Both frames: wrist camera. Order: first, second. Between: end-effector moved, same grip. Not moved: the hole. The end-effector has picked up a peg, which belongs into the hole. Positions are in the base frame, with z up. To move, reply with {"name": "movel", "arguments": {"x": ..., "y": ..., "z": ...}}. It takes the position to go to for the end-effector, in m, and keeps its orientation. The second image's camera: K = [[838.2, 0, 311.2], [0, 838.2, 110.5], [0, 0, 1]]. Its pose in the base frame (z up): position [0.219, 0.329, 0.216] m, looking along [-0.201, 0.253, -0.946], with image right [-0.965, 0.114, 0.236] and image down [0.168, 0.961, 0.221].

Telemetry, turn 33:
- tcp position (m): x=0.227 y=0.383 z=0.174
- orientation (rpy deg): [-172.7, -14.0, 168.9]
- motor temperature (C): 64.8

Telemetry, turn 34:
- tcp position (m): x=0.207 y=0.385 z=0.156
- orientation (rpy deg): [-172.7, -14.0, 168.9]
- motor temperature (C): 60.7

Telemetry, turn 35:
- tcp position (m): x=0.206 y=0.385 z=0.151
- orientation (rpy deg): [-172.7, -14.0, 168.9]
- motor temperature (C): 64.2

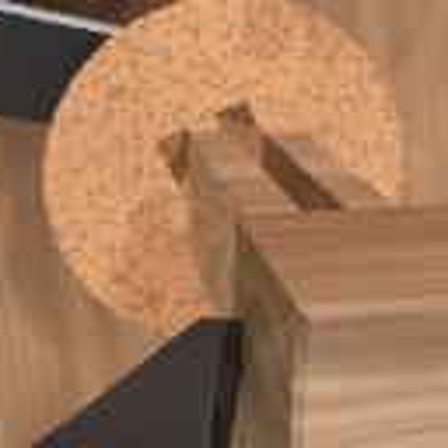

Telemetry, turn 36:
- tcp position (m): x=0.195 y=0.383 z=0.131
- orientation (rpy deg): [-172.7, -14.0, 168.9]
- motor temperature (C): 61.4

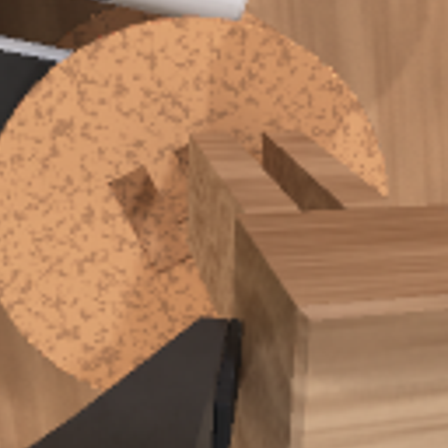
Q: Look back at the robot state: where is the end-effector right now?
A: x=0.195 y=0.383 z=0.131
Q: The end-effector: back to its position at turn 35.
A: {"name": "movel", "arguments": {"x": 0.206, "y": 0.385, "z": 0.151}}
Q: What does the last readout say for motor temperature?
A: 61.4 C
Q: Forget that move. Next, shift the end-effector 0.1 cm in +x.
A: {"name": "movel", "arguments": {"x": 0.196, "y": 0.383, "z": 0.131}}
